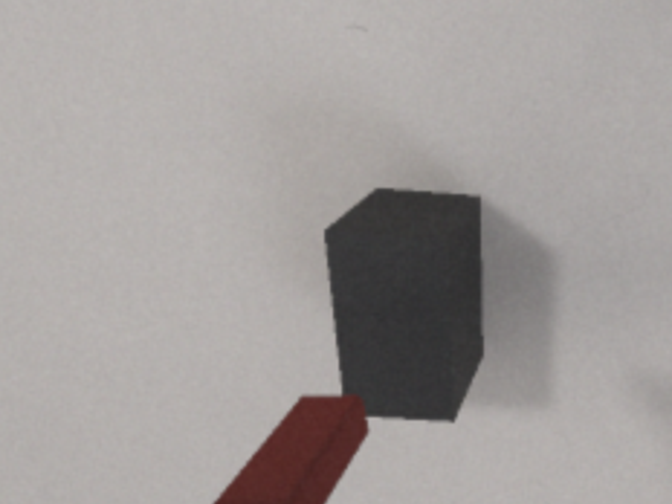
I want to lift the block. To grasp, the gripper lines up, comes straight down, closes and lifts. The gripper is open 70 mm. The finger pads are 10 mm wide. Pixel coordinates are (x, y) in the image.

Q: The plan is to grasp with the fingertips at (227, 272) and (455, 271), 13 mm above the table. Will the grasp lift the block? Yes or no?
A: No
